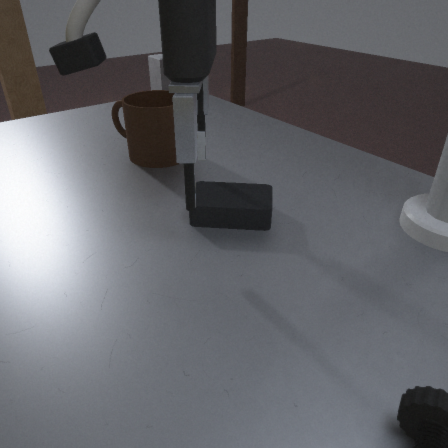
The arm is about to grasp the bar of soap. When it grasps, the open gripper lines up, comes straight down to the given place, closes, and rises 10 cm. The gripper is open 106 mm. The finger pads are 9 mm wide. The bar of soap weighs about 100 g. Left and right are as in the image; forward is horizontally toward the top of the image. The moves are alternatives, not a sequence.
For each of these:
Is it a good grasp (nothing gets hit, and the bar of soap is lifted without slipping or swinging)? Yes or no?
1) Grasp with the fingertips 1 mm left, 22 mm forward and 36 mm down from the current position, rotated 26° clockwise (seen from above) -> No
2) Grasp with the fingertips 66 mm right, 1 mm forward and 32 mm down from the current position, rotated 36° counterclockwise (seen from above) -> No
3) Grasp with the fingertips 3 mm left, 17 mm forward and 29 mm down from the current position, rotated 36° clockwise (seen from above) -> No
